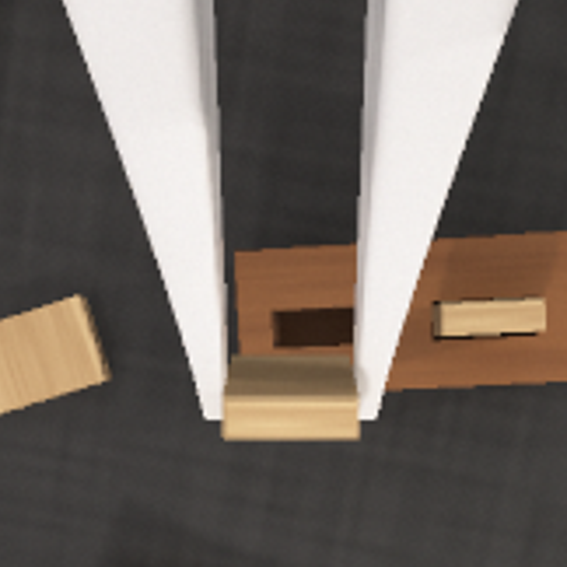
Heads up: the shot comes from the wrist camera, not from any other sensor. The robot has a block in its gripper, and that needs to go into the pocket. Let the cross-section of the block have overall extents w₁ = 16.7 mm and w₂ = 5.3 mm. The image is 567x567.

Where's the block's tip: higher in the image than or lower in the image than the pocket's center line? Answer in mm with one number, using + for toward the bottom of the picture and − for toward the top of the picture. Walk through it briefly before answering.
Tip at [290, 372], pocket at [323, 327]
Gap along the axis ≈ 37.3 mm
Pushed straight in, it lands at [306, 366]
Its miss has a component of 39.4 px toward the bottom of the picture
Scale that way ≈ 5.77 px/mm
Offset = 39.4 / 5.77 = 6.8 mm
So: 6.8
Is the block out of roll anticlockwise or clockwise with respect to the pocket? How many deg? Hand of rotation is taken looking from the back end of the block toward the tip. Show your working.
Across its tip, its midline runs from [236, 372] to [344, 372]
Matched to the pocket, that would run from [236, 375] to [344, 369]
So it's rolled about 3° clockwise
So: 3 degrees clockwise
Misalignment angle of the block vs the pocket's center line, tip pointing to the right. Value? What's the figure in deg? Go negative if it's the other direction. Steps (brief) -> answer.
Tip at [290, 372]
20 mm back along its center line: [290, 406]
If it were straight, that would be at [278, 377]
The difference has a component of 11.9 px to the right
At about 7.81 px/mm, that's 11.9 / 7.81 = 1.5 mm
Its back end leans asin(1.5 / 20) = 4° that way, so its tip points to the left
So: -4
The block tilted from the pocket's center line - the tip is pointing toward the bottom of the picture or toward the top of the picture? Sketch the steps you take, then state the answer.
Tip at [290, 372]
20 mm back along its center line: [290, 406]
If it were straight, that would be at [278, 377]
The difference has a component of 29.2 px toward the bottom of the picture
At about 7.93 px/mm, that's 29.2 / 7.93 = 3.7 mm
Its back end leans asin(3.7 / 20) = 11° that way, so its tip points toward the top of the picture
So: Up
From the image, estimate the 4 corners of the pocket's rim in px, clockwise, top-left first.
[271, 310], [373, 304], [375, 343], [273, 349]
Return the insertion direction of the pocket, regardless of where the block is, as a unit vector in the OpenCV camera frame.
[0.08, -0.20, 0.98]
